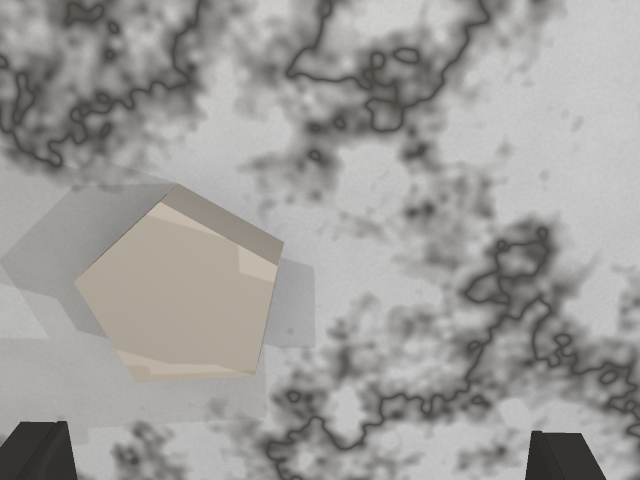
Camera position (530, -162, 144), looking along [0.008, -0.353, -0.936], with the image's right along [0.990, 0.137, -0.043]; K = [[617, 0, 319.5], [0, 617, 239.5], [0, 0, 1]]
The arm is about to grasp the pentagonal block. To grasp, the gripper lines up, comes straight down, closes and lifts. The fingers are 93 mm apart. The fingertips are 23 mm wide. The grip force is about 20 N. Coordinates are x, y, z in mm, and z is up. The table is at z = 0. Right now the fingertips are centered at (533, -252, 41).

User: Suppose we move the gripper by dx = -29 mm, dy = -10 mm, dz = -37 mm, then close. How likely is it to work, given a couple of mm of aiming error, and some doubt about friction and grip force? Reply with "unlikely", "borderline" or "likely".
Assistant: borderline

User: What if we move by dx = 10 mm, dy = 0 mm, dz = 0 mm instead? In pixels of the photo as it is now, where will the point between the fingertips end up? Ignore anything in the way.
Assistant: (345, 477)

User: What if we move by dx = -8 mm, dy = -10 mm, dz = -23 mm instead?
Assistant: (266, 433)

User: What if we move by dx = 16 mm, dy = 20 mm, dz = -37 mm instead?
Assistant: (381, 314)
